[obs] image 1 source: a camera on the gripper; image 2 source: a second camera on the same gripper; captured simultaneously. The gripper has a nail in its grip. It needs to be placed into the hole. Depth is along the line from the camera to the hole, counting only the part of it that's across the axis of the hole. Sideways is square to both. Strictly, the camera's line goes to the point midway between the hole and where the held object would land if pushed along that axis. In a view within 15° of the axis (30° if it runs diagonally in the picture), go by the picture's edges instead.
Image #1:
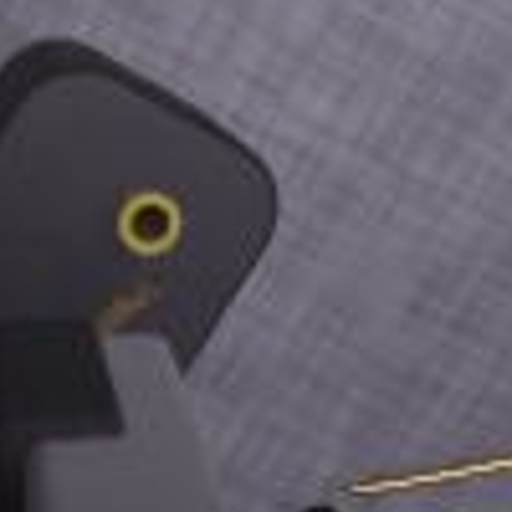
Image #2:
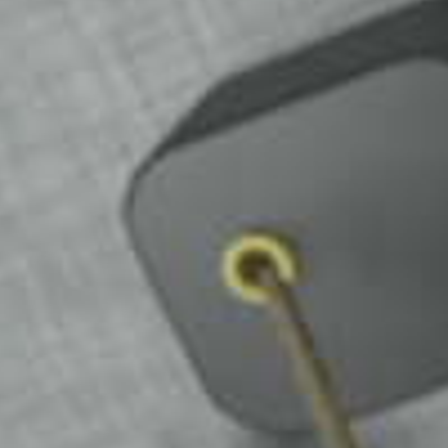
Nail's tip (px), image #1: (161, 277)
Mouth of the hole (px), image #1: (150, 223)
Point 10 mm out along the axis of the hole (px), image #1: (164, 244)
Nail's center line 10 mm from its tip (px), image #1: (129, 301)
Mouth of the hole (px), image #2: (257, 269)
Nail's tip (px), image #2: (265, 262)
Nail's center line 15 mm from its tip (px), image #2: (303, 356)
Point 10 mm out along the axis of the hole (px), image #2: (237, 305)
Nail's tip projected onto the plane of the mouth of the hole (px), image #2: (279, 236)
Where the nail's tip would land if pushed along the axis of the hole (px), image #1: (150, 261)

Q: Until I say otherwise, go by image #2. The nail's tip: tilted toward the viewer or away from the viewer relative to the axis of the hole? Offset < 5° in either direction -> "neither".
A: neither

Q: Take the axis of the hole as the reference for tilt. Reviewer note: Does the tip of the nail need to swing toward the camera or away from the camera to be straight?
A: The tip needs to swing 3° away from the camera.

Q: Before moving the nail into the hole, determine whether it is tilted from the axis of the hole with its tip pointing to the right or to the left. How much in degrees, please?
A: Left, 29°

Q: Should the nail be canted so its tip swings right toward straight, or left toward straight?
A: Right

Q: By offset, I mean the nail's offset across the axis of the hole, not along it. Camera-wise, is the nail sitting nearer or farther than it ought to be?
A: nearer

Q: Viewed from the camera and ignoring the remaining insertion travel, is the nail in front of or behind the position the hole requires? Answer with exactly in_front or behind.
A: in_front

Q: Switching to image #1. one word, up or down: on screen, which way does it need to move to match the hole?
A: up

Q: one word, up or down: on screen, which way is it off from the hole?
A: down
